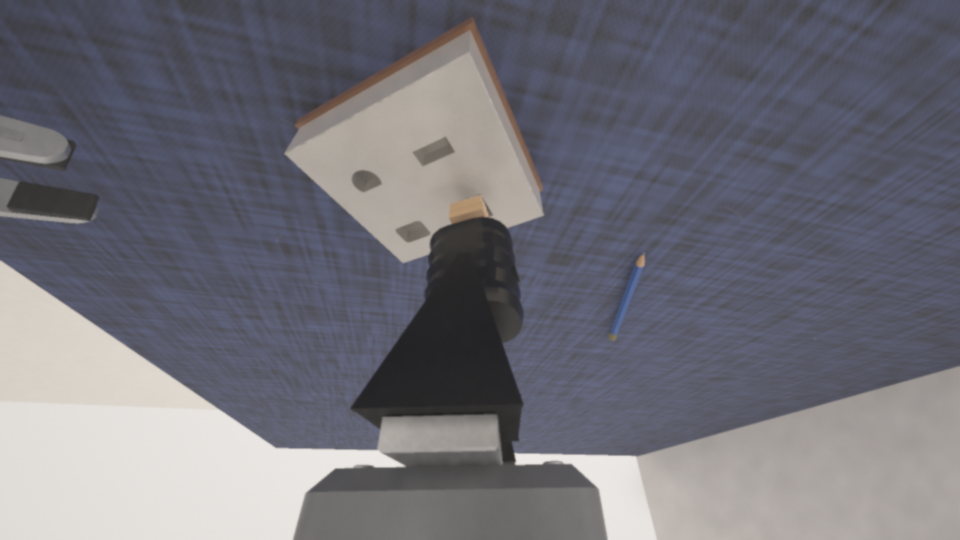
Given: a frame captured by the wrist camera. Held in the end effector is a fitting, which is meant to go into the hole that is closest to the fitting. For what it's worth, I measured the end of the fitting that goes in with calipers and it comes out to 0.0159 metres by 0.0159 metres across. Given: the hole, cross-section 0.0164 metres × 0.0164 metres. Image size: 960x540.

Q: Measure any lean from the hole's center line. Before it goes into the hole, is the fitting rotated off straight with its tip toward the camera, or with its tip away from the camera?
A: It's rotated with its tip away from the camera.
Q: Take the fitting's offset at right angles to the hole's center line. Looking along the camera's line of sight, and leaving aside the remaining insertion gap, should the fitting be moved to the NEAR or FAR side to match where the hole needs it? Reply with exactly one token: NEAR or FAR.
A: FAR
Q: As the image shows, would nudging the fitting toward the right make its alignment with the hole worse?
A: No
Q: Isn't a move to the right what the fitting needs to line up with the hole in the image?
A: Yes
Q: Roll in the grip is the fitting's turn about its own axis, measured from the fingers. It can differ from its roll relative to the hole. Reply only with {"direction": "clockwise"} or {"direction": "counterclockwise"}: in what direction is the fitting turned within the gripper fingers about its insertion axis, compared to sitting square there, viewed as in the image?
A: {"direction": "counterclockwise"}
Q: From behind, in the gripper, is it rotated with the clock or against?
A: against
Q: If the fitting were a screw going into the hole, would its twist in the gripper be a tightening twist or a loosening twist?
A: It would be a loosening twist of 14 degrees.
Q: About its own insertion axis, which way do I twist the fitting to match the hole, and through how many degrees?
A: Counterclockwise, through 9 degrees.
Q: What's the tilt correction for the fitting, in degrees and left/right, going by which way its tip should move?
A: 2° right
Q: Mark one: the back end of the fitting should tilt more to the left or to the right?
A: left
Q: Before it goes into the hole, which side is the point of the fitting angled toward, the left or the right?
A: It's angled toward the left.
